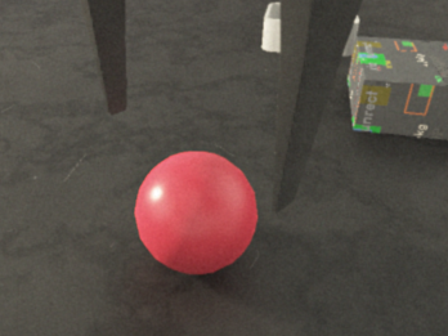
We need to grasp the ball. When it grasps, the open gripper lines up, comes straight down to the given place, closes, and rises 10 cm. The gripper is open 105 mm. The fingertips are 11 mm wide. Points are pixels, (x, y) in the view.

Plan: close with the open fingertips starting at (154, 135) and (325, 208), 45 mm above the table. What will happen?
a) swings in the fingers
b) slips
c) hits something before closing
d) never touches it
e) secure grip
b
